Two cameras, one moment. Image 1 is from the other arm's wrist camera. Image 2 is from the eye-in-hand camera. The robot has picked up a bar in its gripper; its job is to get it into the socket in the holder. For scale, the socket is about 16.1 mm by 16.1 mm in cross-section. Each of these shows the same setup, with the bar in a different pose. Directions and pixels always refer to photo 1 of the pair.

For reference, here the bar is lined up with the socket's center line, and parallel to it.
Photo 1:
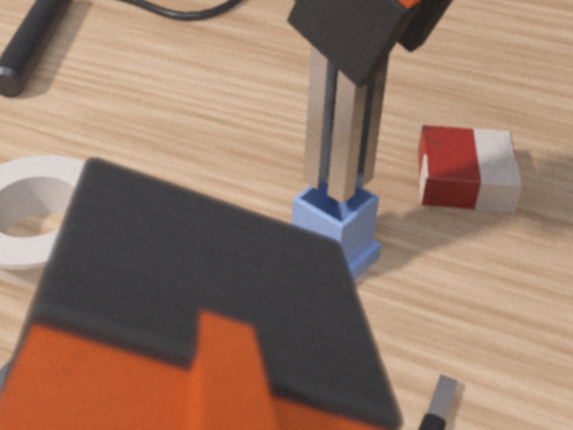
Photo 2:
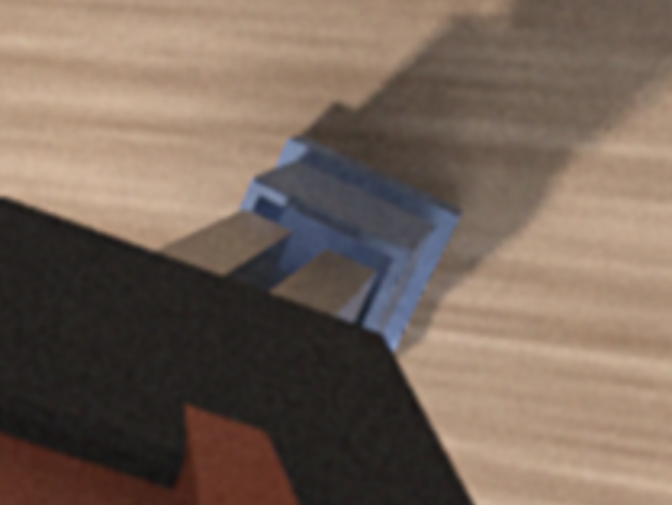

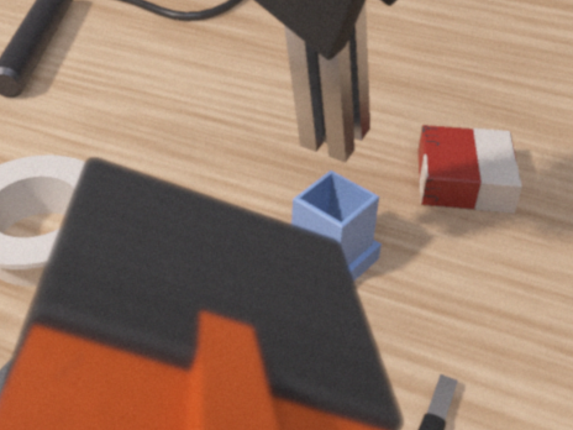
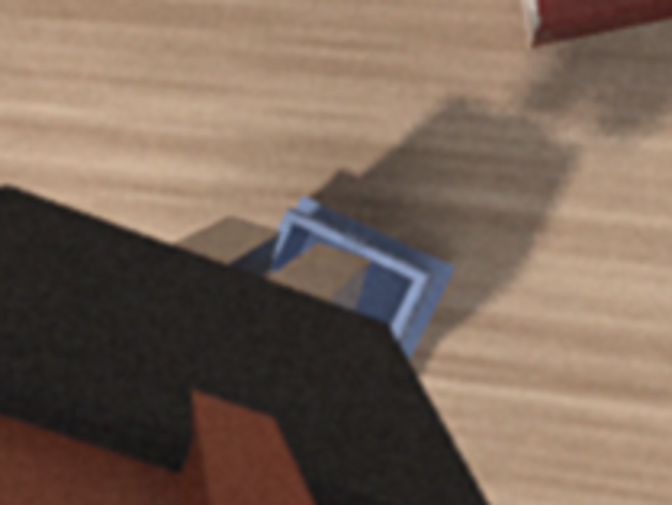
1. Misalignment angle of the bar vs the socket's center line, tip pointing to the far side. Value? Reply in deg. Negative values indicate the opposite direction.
9
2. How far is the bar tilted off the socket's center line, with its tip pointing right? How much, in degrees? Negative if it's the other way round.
7
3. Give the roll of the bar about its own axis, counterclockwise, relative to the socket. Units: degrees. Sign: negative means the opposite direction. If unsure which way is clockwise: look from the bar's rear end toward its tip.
8
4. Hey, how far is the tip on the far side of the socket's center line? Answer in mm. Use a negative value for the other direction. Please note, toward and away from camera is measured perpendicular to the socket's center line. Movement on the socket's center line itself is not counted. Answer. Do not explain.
1
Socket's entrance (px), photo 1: (336, 196)

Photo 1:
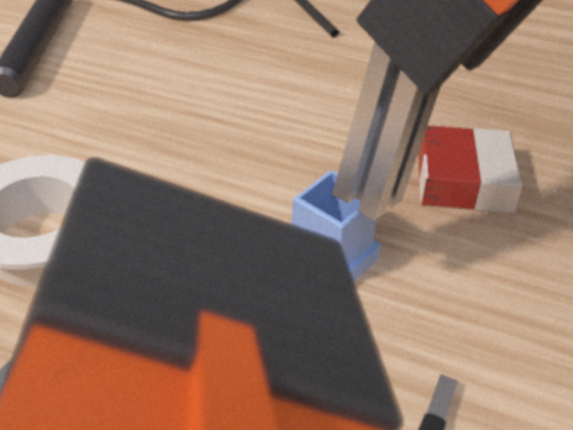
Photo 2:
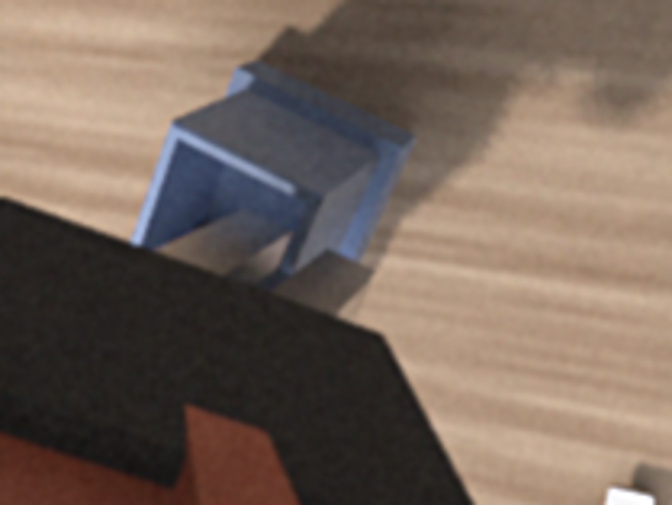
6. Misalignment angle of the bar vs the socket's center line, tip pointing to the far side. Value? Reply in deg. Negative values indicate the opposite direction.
-6
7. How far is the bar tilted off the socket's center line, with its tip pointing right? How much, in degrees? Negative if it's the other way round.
-8
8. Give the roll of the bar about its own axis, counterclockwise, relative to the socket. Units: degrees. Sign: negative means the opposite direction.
1
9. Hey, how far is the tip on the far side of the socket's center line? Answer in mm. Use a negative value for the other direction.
-6
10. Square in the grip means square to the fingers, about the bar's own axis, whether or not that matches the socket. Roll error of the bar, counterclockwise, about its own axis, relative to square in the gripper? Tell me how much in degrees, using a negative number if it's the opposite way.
0
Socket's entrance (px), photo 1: (336, 196)

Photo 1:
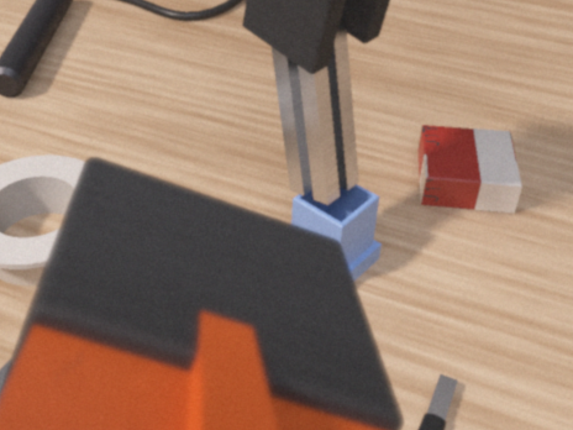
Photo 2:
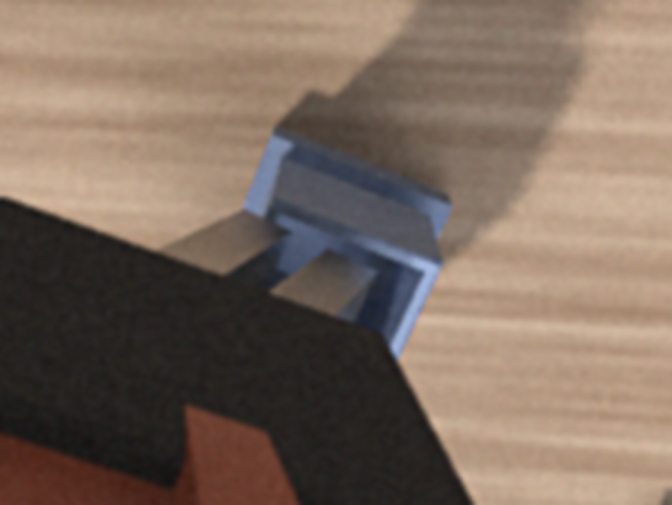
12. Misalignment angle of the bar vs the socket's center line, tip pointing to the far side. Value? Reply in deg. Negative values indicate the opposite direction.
-8
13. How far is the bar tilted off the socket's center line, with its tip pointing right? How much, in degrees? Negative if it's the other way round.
9
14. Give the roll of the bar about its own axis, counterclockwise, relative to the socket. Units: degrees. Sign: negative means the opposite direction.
-1
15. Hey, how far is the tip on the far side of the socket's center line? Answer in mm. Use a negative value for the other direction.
2
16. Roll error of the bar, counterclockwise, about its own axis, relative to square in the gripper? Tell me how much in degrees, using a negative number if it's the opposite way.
0
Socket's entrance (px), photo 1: (336, 196)

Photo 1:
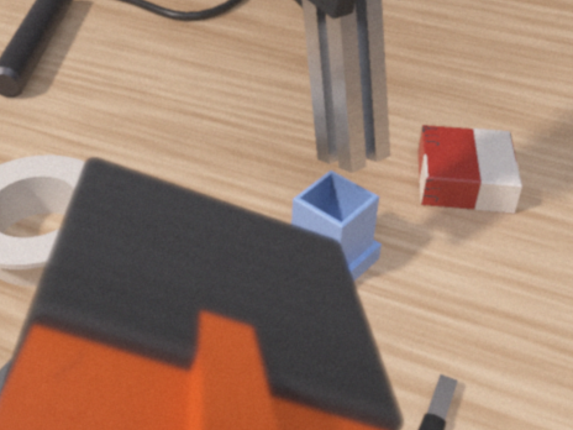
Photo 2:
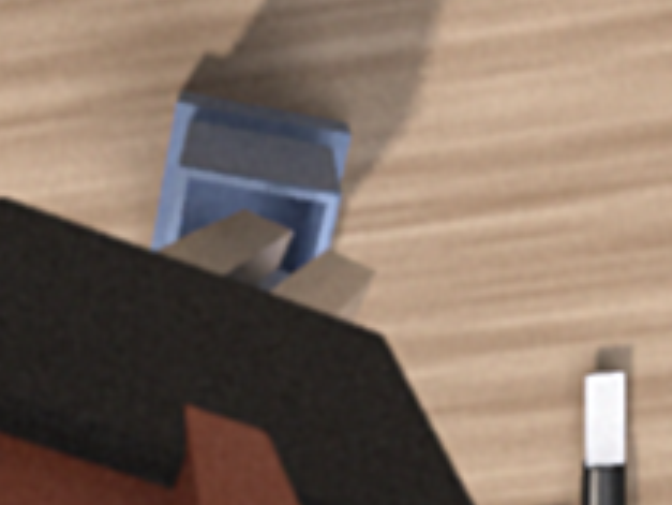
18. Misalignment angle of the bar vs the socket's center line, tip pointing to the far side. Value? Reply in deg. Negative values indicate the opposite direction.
-15
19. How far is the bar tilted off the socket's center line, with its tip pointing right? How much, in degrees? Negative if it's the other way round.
10
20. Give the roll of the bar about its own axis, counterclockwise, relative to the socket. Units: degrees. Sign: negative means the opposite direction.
-11
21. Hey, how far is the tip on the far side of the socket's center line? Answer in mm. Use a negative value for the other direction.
-1
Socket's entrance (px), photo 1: (336, 196)

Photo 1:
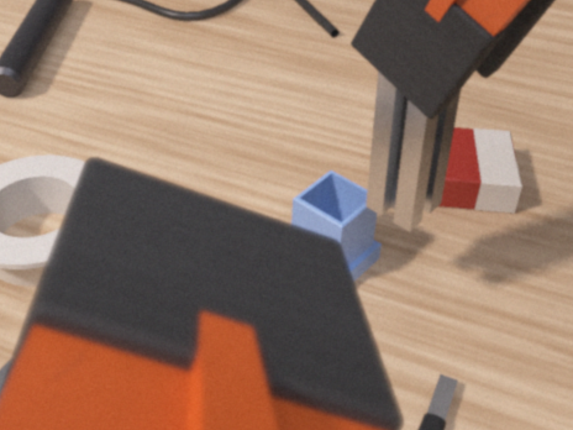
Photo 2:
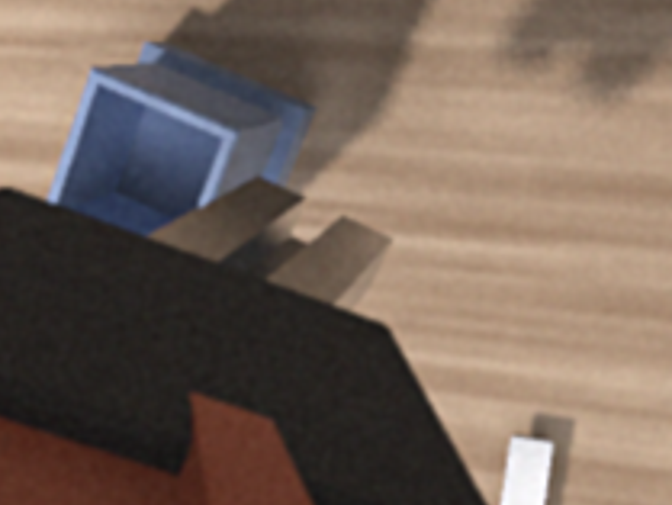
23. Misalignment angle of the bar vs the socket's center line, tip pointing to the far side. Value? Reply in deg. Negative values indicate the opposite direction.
2
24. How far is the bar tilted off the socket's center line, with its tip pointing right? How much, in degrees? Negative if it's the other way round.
2
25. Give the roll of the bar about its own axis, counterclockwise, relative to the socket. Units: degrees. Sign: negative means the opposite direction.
-1
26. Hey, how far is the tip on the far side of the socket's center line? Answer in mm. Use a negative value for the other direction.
-11
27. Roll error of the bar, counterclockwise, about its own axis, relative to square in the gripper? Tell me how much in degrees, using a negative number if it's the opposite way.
0
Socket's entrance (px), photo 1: (336, 196)
